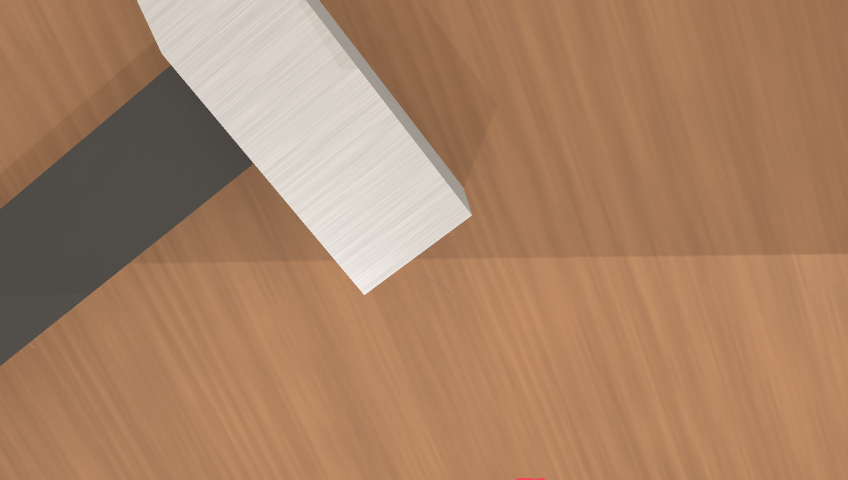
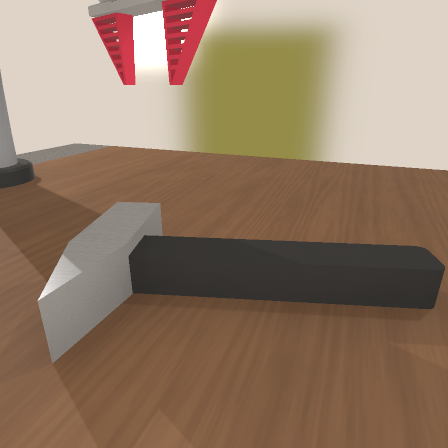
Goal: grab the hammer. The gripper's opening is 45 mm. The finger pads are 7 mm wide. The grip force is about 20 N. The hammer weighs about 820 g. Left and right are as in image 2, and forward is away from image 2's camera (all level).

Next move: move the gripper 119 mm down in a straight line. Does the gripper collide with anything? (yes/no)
yes
